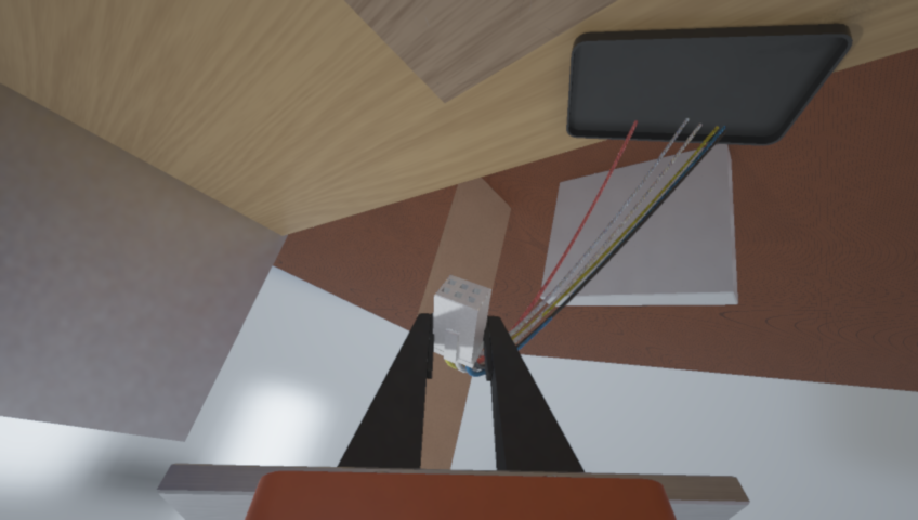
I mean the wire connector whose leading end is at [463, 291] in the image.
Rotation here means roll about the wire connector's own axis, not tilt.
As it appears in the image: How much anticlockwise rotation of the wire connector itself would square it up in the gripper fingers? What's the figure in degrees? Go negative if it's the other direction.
+26
